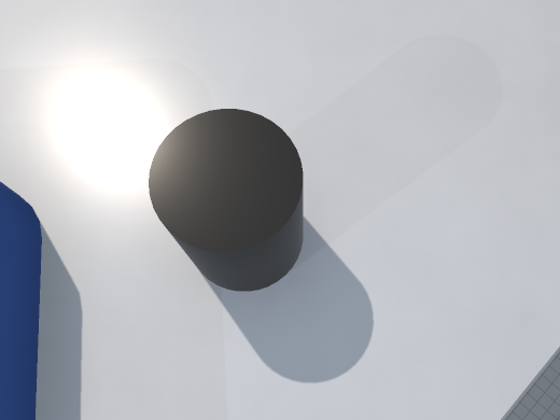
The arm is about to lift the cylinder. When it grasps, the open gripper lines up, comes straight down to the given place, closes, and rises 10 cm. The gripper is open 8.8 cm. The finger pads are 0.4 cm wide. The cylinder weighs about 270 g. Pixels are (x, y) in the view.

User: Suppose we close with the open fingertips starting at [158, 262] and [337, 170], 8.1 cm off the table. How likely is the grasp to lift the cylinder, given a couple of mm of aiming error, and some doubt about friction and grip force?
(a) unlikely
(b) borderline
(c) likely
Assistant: b
